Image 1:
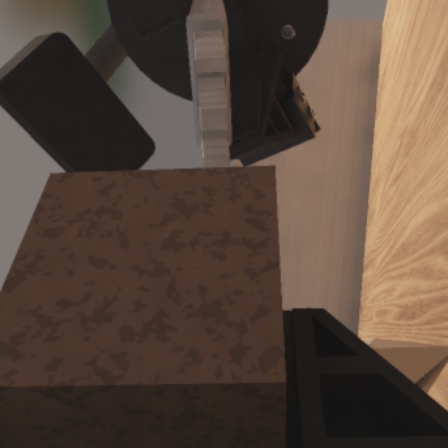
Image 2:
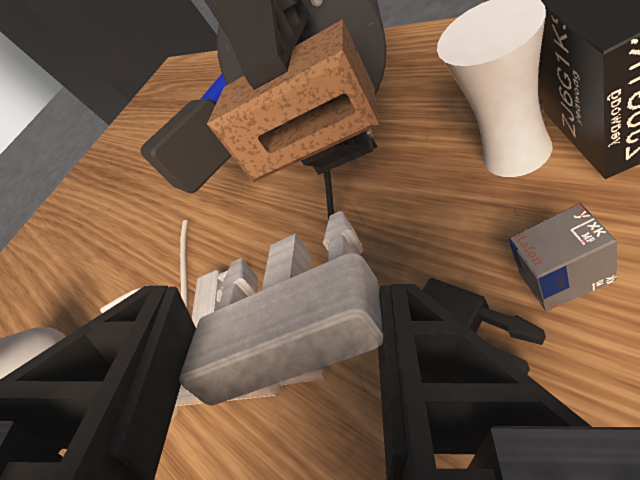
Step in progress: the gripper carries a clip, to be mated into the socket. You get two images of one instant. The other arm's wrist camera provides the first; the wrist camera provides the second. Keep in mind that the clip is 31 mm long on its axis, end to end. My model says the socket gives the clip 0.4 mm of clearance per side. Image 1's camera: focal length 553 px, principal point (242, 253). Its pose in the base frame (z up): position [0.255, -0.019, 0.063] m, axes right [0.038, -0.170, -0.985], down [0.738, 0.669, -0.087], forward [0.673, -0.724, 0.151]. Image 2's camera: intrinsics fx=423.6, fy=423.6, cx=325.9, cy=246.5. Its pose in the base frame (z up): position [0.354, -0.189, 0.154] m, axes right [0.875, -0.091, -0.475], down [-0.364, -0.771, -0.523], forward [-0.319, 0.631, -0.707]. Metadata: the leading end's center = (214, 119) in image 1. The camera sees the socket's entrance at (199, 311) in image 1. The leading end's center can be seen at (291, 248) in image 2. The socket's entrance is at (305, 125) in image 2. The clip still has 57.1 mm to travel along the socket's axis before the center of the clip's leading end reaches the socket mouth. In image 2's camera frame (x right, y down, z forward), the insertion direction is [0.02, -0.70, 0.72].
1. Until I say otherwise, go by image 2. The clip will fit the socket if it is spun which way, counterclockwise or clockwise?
clockwise
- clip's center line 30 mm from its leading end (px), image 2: (276, 360)
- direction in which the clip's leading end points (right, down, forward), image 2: [0.02, -0.60, 0.80]
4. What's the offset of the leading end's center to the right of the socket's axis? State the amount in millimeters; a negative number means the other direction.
0.3
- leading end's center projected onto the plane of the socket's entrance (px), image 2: (306, 122)
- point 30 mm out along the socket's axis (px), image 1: (209, 190)
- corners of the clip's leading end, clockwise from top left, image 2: (230, 263), (341, 210), (356, 233), (247, 282)
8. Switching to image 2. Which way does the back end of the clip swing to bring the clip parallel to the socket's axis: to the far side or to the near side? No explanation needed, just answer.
far side
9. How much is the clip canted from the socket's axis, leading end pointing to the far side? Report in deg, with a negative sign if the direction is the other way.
7.0
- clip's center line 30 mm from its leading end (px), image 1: (208, 67)
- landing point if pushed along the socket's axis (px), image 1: (196, 315)
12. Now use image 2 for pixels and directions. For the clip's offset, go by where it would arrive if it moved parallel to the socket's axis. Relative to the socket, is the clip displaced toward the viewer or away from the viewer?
Toward the viewer
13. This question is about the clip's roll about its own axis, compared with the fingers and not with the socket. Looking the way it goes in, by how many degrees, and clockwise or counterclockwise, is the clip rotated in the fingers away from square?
It's rotated 27.7° counterclockwise away from square.
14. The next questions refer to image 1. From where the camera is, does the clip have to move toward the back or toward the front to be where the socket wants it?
front
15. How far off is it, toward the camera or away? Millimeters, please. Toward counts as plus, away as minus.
-0.9 mm
